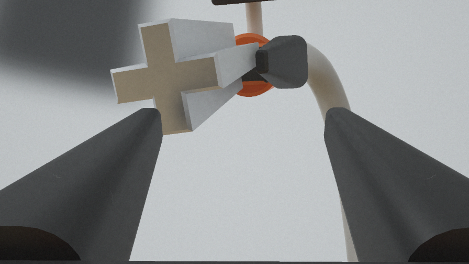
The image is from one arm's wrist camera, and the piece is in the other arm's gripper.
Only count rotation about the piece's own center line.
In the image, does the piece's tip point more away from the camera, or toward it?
Toward

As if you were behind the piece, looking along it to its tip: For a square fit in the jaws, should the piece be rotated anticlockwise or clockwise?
Anticlockwise

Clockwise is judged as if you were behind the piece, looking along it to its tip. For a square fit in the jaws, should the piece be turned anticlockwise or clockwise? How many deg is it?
Anticlockwise, 5°

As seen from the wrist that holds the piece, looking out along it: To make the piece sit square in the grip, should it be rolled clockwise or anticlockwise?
Anticlockwise
